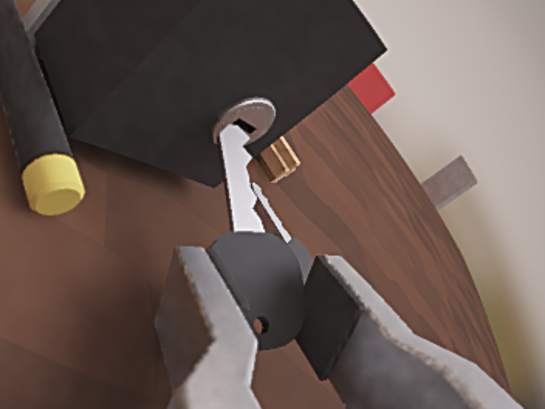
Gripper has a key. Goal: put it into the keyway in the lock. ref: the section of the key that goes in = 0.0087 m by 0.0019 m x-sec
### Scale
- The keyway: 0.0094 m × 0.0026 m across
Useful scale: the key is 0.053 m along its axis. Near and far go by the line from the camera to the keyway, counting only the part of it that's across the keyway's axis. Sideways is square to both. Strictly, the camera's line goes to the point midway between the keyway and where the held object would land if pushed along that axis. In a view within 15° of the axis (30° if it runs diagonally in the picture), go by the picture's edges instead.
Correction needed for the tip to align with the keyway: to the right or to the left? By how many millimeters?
3.2 mm right

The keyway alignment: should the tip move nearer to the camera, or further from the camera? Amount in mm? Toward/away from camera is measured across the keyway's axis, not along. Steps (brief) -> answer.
Tip at (231, 127), keyway at (244, 126)
Gap along the axis ≈ 4.6 mm
Pushed straight in, it lands at (223, 113)
Its miss has a component of 21.6 px nearer to the camera
Scale that way ≈ 2.17 px/mm
Offset = 21.6 / 2.17 = 10.0 mm
Final answer: 10.0 mm further

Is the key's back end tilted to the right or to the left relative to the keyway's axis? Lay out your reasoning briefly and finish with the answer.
Tip at (231, 127)
50 mm back along its center line: (258, 337)
If it were straight, that would be at (316, 319)
The difference has a component of 62.0 px to the left
At about 4.63 px/mm, that's 62.0 / 4.63 = 13.4 mm
Its back end leans asin(13.4 / 50) = 16° that way, so its tip points to the right
Final answer: left

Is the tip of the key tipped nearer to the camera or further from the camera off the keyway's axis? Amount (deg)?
4 degrees nearer

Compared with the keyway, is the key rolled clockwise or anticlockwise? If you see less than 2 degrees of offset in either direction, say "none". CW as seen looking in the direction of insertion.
anticlockwise
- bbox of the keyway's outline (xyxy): [231, 117, 257, 134]
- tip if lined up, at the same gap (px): (252, 139)
